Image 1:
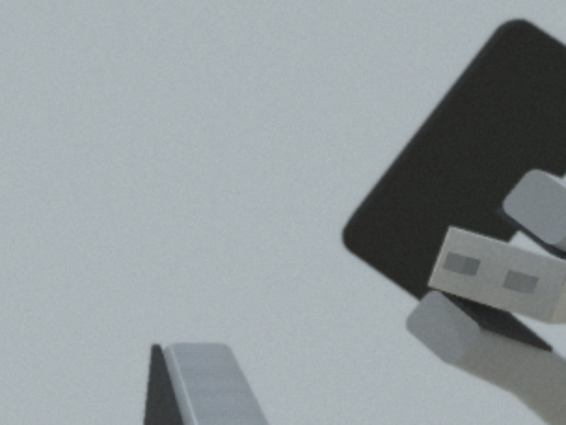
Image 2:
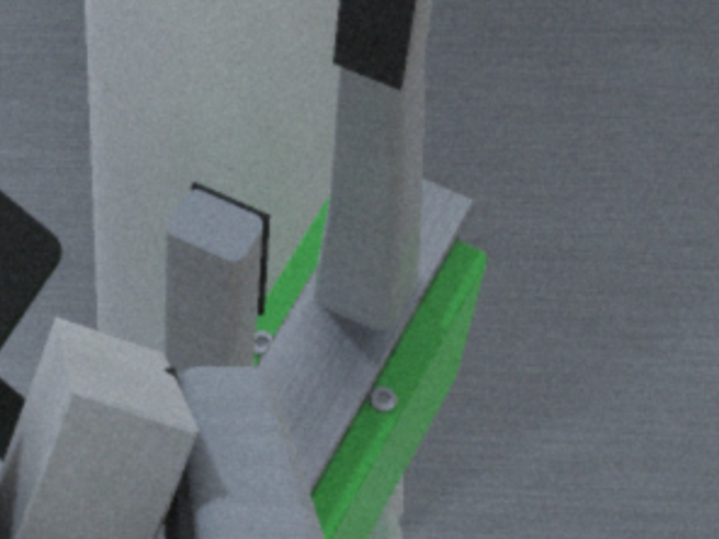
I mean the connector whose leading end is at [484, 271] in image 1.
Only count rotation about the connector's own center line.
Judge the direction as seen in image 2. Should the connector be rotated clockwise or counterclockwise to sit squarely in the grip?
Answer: Counterclockwise
